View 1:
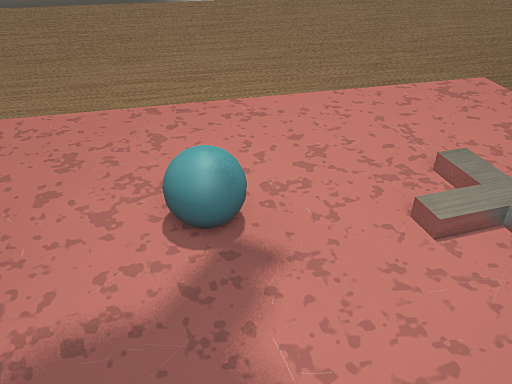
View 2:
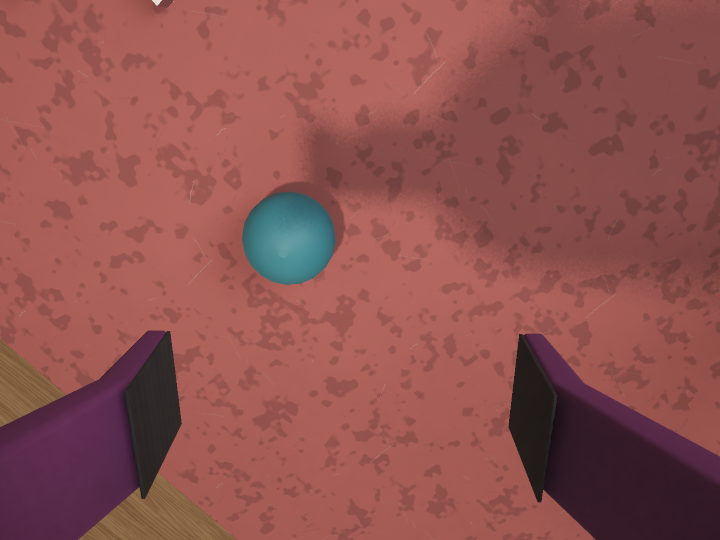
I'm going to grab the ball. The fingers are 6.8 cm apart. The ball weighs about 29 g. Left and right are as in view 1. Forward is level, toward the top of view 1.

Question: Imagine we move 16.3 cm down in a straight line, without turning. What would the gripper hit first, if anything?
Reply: The ball
